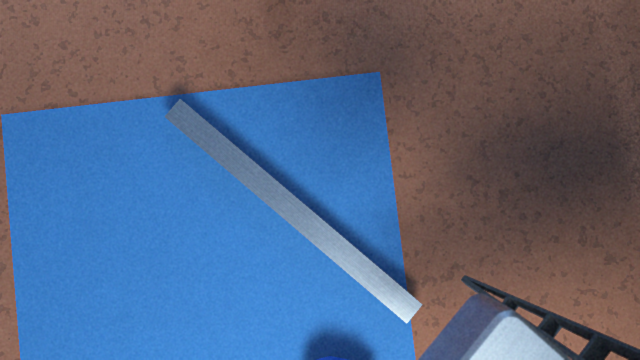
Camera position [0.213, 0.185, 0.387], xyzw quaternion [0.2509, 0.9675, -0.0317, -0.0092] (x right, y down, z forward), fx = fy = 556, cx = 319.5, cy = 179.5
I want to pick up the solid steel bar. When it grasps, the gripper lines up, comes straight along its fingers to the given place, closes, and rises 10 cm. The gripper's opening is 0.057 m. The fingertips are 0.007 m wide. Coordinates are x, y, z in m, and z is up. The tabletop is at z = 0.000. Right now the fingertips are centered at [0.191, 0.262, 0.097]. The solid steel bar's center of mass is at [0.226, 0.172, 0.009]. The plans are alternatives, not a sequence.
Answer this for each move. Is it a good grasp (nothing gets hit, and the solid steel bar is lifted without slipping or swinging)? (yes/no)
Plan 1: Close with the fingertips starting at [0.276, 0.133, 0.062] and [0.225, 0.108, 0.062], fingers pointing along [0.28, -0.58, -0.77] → no
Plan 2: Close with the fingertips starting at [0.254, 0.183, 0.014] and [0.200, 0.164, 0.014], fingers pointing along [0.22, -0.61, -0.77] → yes
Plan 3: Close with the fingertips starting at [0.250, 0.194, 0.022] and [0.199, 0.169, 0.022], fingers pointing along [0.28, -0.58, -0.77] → no
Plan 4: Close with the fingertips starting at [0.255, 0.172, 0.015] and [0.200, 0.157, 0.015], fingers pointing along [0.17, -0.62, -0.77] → yes
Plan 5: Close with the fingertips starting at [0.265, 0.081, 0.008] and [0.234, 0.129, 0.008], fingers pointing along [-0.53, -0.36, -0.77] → no
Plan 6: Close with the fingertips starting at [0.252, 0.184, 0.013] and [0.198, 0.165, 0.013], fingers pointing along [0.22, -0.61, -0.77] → yes
